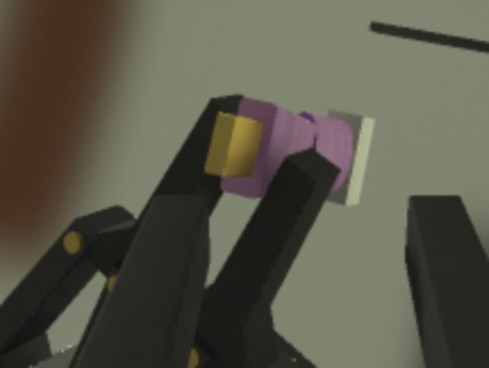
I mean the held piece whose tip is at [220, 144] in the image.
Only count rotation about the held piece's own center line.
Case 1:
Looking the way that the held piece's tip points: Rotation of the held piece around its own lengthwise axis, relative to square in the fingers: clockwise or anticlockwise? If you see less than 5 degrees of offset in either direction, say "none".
clockwise
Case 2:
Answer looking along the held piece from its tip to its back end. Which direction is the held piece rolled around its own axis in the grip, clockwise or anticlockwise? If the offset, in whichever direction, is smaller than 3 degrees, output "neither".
anticlockwise
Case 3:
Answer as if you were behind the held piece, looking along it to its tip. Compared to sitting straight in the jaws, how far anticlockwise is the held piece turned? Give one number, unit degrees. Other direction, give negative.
-23
